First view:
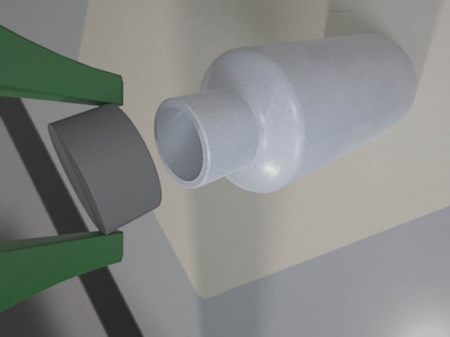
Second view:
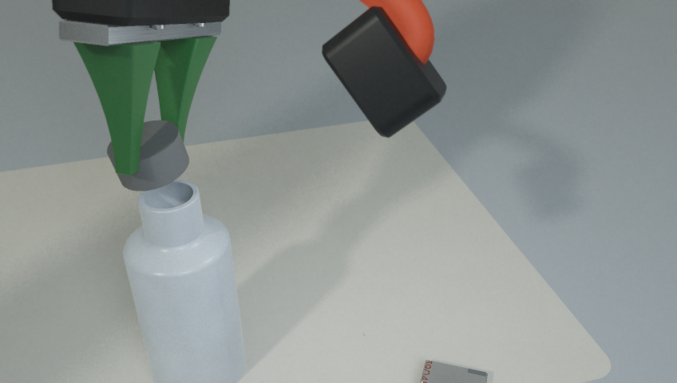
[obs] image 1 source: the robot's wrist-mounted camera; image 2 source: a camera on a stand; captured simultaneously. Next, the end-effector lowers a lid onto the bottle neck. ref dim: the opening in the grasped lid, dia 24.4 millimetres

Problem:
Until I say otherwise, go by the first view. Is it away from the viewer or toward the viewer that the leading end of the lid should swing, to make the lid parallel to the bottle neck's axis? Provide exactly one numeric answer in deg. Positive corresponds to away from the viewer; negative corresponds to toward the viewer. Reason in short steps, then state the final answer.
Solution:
Leading end at (132, 157)
10 mm back along its center line: (92, 174)
If it were straight, that would be at (92, 169)
The difference has a component of 2.1 px away from the viewer
At about 1.43 px/mm, that's 2.1 / 1.43 = 1.5 mm
Its back end leans asin(1.5 / 10) = 9° that way, so its leading end points toward the viewer
Answer: 9
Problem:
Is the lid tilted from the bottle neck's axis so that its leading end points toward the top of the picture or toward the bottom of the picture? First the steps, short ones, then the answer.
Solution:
Leading end at (132, 157)
10 mm back along its center line: (92, 174)
If it were straight, that would be at (92, 169)
The difference has a component of 5.0 px toward the bottom of the picture
At about 4.45 px/mm, that's 5.0 / 4.45 = 1.1 mm
Its back end leans asin(1.1 / 10) = 6° that way, so its leading end points toward the top of the picture
Answer: Up
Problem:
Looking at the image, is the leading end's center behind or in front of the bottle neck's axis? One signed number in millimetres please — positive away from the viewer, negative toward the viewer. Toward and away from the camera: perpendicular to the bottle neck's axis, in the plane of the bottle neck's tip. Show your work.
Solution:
The first view: leading end at (132, 157), bottle neck at (178, 145)
The second view: leading end at (155, 169), bottle neck at (168, 194)
Let g be the gap along the axis, d the offset away from the first view's camera, and s the offset downward in the first view
s ≈ -0.5 mm
In the first view it looks 11.5 mm out along the axis: 0.85 g + 0.53 d = 11.5
In the second view it looks -3.1 mm across the axis (right is positive): -0.91 d - 0.41 s = -3.1
Solving: g = 11.3 mm, d = 3.6 mm
Answer: 3.6
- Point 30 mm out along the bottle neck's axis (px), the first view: (56, 183)
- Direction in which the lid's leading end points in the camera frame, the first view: [0.78, -0.41, 0.48]
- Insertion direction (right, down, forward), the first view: [0.73, -0.30, 0.62]
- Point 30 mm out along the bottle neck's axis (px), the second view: (155, 127)
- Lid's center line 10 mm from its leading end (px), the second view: (146, 148)
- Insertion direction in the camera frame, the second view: [0.01, 0.84, 0.54]
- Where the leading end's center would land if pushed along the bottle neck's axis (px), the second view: (159, 193)
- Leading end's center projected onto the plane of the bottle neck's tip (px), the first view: (170, 145)
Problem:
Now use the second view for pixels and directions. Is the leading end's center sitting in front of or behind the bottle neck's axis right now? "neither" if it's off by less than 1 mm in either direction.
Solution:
Behind
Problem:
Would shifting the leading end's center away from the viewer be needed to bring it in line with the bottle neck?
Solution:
No
